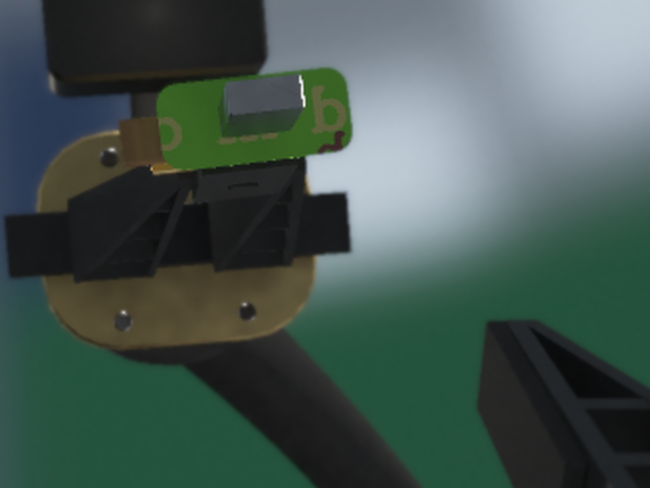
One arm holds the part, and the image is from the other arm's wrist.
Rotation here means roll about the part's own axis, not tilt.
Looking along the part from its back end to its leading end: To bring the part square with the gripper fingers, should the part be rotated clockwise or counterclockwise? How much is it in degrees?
counterclockwise, 2.3°
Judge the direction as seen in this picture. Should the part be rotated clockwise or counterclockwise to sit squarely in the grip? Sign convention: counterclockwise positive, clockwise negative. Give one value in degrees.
-2.3
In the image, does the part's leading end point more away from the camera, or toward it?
toward
